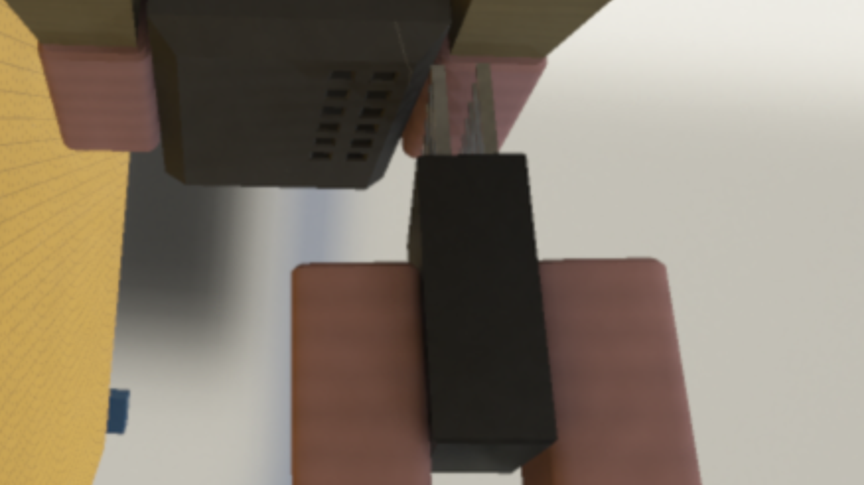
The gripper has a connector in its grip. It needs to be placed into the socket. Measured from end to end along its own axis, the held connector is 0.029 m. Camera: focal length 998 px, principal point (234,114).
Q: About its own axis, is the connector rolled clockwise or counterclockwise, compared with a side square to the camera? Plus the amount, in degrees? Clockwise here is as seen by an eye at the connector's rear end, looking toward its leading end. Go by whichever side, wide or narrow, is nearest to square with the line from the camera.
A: clockwise, 6°
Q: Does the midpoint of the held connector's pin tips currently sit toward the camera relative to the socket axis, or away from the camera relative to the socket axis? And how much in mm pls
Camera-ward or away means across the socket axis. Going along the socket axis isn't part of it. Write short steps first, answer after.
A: Leading end at (451,112), socket at (349,120)
Gap along the axis ≈ 0.5 mm
Pushed straight in, it lands at (451,107)
Its miss has a component of 8.0 px toward the camera
Scale that way ≈ 4.63 px/mm
Offset = 8.0 / 4.63 = 1.7 mm
Answer: toward, 1.7 mm
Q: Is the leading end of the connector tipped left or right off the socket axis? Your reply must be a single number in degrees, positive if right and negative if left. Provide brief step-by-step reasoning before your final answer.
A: Leading end at (451,112)
20 mm back along its center line: (469,342)
If it were straight, that would be at (469,342)
The difference has a component of 0.0 px left
At about 12.94 px/mm, that's 0.0 / 12.94 = 0.0 mm
Its rear end leans asin(0.0 / 20) = 0° that way
Answer: 0
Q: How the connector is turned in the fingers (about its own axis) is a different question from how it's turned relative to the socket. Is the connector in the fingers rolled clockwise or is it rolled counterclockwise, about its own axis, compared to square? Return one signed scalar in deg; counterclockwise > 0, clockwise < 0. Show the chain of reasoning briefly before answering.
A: Across its leading end, its midline runs from (425,113) to (478,111)
Square in the fingers, that would run from (425,113) to (478,111)
So it's rolled about 0°
Answer: 0
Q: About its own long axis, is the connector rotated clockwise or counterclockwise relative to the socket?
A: counterclockwise
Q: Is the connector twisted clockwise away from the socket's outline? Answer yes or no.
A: No
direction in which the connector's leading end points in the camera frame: [0.02, -0.91, 0.42]
